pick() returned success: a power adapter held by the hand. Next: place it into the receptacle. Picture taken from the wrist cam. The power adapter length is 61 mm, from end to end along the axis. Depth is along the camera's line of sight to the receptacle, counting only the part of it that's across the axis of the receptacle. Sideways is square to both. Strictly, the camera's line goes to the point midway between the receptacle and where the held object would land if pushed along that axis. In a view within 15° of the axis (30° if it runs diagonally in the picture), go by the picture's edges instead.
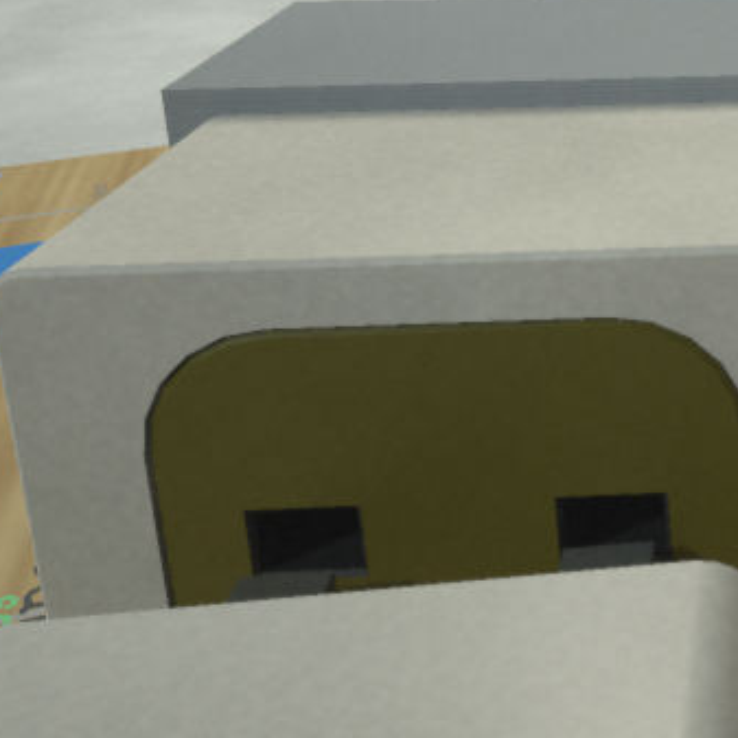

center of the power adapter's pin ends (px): (454, 578)
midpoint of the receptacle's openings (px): (461, 536)
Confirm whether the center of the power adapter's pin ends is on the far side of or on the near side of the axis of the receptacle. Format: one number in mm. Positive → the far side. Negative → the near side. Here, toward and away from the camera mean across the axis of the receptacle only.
1.7
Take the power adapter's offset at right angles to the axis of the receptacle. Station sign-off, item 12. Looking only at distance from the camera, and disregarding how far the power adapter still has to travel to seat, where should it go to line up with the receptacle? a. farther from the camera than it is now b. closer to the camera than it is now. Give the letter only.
b
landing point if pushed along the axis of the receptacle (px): (463, 559)
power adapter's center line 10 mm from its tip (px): (419, 678)
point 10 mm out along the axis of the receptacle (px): (416, 630)
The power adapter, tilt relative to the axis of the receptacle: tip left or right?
left
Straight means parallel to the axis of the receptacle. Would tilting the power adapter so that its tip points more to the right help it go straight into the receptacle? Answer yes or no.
yes
